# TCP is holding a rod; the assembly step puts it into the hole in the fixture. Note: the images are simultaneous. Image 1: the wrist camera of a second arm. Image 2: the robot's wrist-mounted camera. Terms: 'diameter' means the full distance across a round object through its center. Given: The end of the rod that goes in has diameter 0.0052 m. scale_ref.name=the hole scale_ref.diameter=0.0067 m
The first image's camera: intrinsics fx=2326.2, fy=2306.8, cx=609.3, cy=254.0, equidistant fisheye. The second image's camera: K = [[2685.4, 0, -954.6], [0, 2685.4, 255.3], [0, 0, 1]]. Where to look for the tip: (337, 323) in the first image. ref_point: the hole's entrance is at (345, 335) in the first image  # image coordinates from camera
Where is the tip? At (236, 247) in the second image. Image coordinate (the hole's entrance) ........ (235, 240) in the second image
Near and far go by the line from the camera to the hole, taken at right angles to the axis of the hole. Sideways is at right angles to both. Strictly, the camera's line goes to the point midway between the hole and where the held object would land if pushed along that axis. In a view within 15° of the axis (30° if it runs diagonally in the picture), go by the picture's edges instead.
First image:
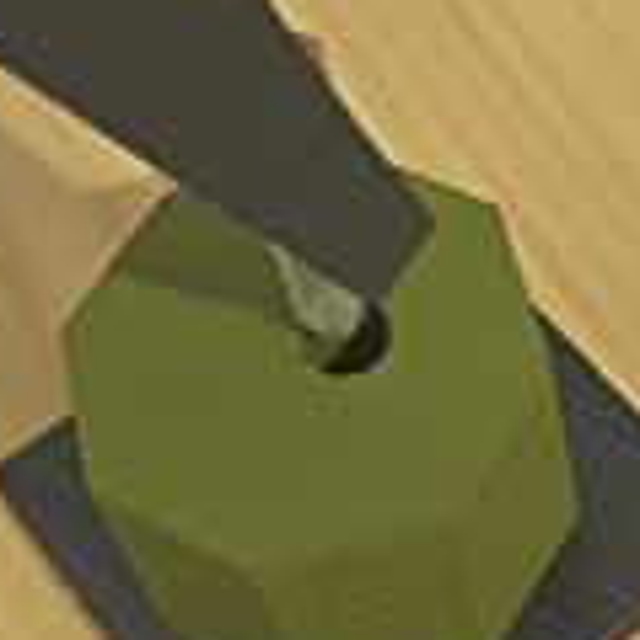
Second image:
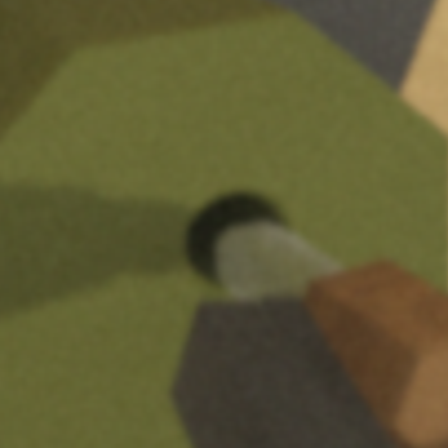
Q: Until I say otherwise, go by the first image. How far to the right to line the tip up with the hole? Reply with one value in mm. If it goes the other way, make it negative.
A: 0

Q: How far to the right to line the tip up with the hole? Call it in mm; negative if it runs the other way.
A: 0
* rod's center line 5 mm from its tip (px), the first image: (325, 286)
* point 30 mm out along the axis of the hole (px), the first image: (264, 81)
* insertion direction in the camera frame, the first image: [0.08, 0.57, 0.82]
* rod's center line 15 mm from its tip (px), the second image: (344, 320)
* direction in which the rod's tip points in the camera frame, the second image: [-0.02, -0.31, 0.95]
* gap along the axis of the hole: 1 mm
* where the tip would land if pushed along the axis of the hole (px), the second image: (228, 241)
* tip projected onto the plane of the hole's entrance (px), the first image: (340, 332)

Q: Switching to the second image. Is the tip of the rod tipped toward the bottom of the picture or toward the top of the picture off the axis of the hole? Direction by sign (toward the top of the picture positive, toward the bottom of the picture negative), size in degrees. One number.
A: 0.0
